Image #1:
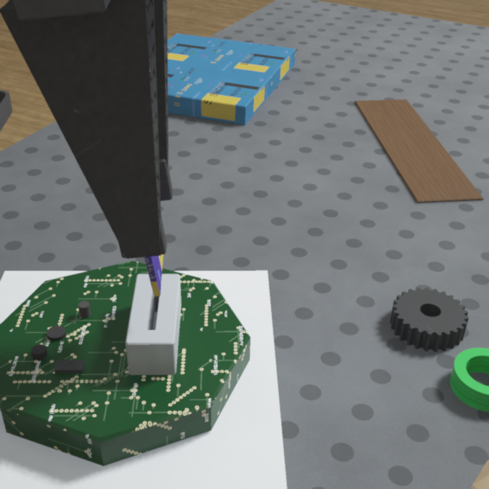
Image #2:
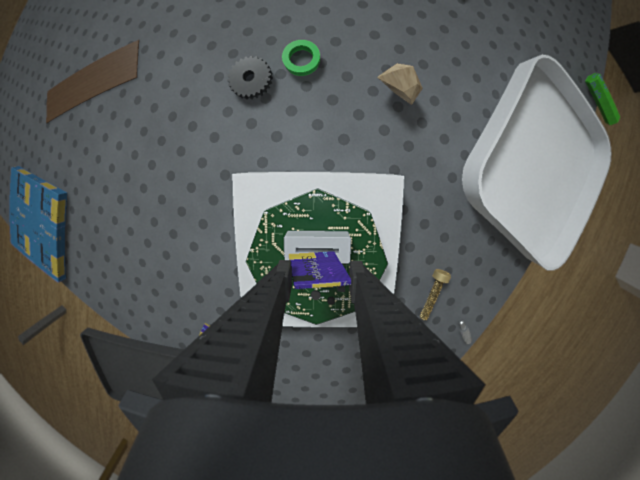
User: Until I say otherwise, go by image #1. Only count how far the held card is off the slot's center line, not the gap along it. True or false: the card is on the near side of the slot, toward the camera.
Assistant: False
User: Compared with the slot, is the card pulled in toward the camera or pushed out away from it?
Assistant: Pushed out
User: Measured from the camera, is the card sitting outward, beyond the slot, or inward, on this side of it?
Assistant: Outward
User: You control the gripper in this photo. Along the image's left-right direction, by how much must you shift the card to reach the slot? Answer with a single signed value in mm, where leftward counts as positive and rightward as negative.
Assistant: +2 mm
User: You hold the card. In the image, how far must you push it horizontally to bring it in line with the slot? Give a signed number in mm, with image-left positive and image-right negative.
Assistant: +2 mm
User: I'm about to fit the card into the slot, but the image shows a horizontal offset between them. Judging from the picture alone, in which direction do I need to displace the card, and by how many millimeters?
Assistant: Left, 2 mm.
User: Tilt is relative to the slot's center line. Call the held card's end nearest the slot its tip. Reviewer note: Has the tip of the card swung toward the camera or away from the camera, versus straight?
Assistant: The tip has swung 10° away from the camera.
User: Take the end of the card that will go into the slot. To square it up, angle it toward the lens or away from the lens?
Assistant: Toward the lens
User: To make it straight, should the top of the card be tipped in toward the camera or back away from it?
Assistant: It should be tipped 10 degrees back away from the camera.
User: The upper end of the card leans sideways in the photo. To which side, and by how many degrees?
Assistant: Left, 6°
